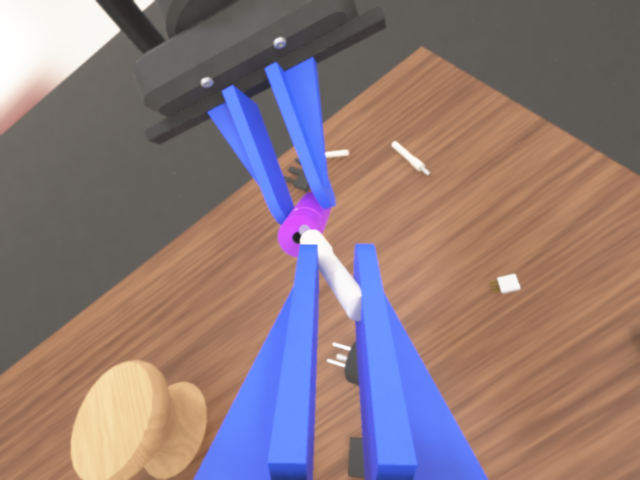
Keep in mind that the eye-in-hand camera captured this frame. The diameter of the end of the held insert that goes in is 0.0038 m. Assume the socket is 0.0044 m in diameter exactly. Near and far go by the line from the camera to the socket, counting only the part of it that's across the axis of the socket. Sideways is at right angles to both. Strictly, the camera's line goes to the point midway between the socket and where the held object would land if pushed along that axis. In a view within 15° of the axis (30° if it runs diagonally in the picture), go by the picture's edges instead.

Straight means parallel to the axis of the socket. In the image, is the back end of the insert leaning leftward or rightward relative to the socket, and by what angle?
Rightward, 18°
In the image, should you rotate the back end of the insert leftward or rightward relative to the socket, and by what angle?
Leftward, 18°
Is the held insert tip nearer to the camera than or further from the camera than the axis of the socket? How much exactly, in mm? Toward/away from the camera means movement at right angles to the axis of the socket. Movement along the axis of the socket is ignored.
3.9 mm nearer
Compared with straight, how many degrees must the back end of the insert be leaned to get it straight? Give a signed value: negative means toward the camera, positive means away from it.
+10°
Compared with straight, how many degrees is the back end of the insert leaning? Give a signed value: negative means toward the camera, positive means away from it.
-10°
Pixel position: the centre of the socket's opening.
(298, 237)
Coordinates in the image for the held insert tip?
(304, 229)
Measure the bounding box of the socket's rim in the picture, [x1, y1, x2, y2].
[292, 232, 304, 243]
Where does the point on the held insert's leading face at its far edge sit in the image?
(301, 234)
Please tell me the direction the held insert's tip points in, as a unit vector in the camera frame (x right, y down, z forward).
[-0.24, -0.30, 0.92]
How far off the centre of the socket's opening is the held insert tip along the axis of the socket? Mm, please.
0.7 mm
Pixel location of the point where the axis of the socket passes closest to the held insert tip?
(298, 238)
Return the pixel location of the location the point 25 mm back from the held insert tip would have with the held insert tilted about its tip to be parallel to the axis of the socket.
(290, 255)
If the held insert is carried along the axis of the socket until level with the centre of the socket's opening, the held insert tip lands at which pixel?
(304, 229)
